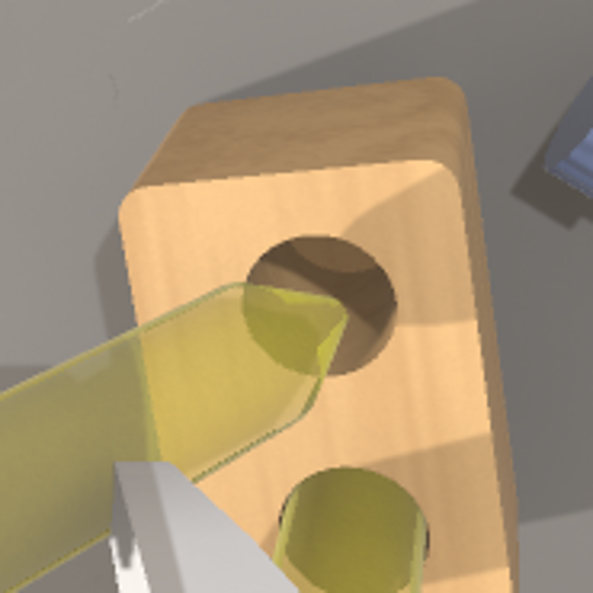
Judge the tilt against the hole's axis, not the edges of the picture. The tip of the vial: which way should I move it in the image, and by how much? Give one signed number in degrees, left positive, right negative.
27°
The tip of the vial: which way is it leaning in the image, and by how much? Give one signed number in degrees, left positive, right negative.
-27°
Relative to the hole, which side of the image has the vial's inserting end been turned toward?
Right
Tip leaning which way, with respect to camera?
Toward the camera.
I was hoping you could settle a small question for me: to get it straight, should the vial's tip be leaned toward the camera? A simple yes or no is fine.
No
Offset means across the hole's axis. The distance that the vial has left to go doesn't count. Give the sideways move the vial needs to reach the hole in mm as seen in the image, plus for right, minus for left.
-2 mm
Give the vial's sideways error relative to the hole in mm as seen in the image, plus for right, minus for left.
+2 mm
